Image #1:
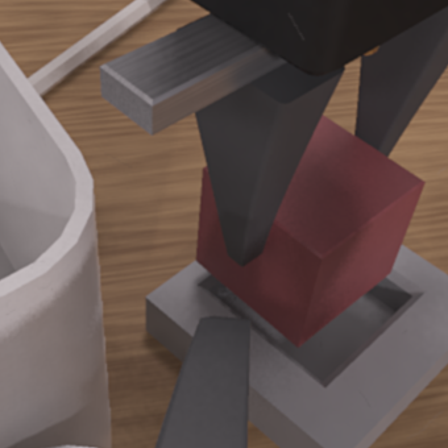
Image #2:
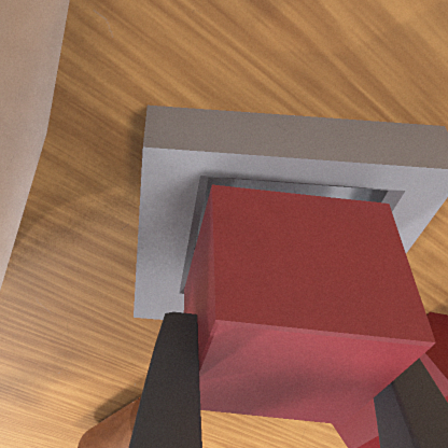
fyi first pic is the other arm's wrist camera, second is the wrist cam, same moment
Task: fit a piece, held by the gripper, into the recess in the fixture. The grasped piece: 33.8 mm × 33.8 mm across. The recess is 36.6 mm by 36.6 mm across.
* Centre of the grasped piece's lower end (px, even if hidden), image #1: [293, 268]
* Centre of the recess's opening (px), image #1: [312, 288]
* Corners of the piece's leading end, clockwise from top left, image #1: [198, 262], [289, 201], [387, 274], [297, 346]
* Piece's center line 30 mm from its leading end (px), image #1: [313, 177]
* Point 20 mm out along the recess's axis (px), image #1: [327, 233]
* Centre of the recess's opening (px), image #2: [275, 249]
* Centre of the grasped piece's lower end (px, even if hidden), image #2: [273, 250]
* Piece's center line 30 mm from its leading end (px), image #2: [289, 375]
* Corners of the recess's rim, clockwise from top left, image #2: [208, 183], [390, 197], [327, 300], [187, 289]
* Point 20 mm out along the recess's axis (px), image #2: [284, 322]
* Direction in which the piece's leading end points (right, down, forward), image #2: [0.08, -0.80, 0.60]
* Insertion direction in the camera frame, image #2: [0.08, -0.80, 0.60]
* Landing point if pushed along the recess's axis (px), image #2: [271, 233]
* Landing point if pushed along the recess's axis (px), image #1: [290, 281]
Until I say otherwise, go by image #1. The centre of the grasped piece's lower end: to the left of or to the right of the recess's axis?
Left
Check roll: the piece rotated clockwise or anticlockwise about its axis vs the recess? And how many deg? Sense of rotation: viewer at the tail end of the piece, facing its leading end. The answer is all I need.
Clockwise, 2°
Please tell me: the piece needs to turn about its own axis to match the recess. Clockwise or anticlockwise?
Anticlockwise
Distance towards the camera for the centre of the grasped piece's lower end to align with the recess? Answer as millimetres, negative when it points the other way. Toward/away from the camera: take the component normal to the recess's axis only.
0.6
